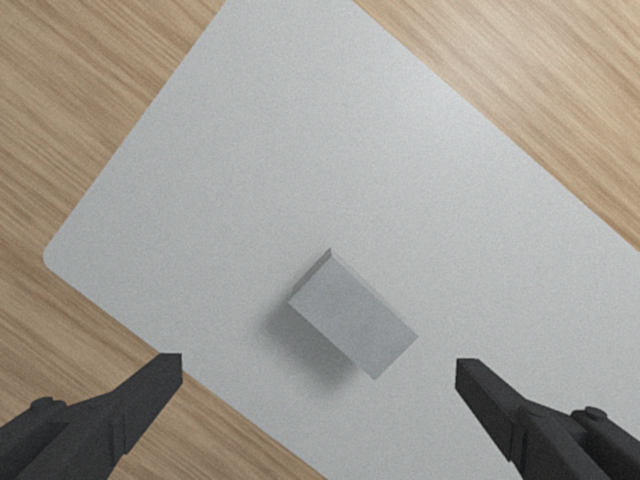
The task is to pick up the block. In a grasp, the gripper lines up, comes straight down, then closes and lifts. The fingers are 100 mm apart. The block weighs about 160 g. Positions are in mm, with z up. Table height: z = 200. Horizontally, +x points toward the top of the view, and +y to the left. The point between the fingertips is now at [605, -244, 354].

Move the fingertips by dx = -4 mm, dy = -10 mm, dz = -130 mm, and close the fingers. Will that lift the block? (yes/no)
yes
